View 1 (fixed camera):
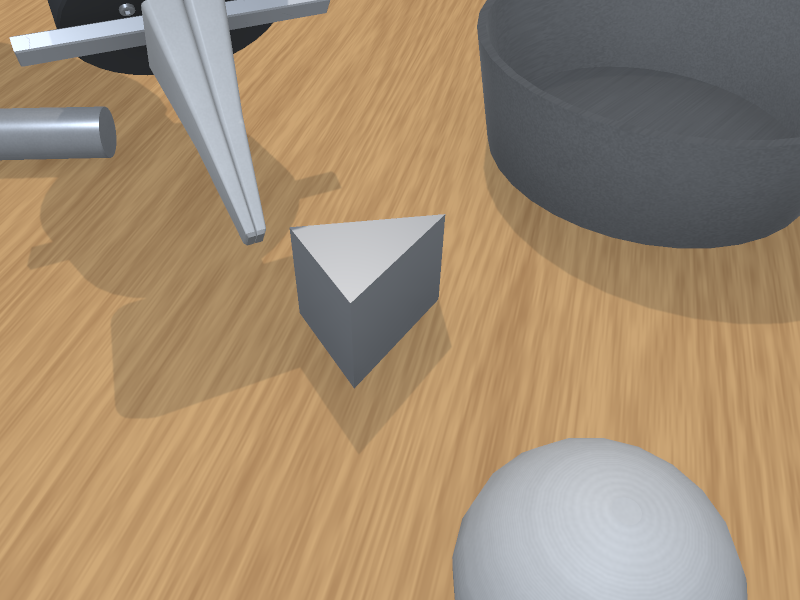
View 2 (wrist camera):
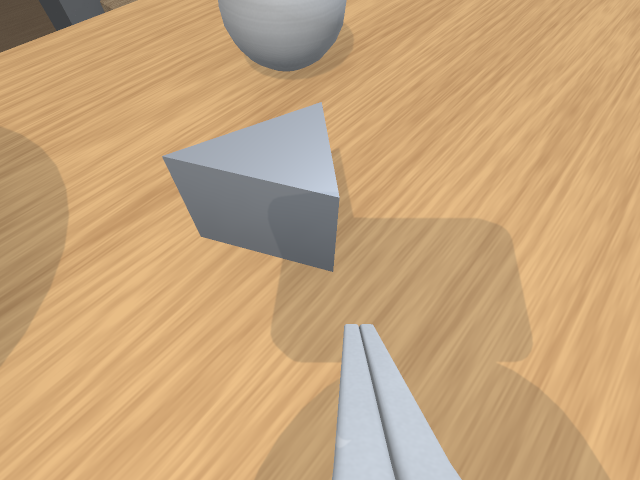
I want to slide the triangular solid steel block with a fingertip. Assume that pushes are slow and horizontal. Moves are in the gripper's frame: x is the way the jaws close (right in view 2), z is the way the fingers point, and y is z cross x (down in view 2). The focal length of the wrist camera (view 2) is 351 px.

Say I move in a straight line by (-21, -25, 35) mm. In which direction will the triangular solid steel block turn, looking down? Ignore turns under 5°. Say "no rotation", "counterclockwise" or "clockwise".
counterclockwise

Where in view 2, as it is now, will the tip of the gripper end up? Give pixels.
(282, 206)
